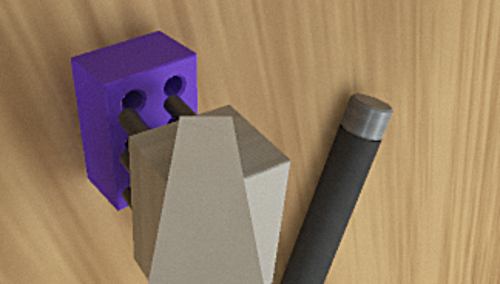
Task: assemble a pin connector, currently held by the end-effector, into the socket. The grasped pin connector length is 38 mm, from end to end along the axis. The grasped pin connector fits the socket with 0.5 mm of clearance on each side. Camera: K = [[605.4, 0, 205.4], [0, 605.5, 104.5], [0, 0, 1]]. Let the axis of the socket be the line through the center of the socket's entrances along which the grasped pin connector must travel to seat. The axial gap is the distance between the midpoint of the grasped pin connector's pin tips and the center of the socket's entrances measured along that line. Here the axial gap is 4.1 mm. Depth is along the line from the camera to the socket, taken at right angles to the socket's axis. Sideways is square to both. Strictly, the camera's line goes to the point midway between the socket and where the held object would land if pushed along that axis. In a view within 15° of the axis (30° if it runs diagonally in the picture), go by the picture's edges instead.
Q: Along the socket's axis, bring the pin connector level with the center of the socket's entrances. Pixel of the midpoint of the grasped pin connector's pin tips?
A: (141, 141)
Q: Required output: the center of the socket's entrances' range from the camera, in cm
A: 15.7 cm
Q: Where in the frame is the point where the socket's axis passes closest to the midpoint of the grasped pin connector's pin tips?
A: (165, 141)
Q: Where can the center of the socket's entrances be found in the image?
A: (157, 134)
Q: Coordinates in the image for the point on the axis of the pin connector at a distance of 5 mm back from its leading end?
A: (159, 160)
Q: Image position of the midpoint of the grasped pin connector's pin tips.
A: (150, 148)
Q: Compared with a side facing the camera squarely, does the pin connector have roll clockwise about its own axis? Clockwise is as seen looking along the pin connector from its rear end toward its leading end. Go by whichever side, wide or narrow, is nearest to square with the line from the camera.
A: Yes
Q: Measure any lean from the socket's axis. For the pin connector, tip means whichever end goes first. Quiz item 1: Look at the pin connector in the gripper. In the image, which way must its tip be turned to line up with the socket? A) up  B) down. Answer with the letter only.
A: B
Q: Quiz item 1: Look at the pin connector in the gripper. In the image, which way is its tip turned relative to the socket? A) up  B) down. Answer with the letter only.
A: A
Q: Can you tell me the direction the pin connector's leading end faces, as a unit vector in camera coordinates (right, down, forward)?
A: [-0.52, -0.50, 0.69]
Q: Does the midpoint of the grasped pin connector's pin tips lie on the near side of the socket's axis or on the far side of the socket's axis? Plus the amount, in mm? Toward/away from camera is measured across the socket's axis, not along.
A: Near side, 3 mm
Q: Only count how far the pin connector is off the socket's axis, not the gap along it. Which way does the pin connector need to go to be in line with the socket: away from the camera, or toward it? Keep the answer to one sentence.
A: It needs to go away from the camera.
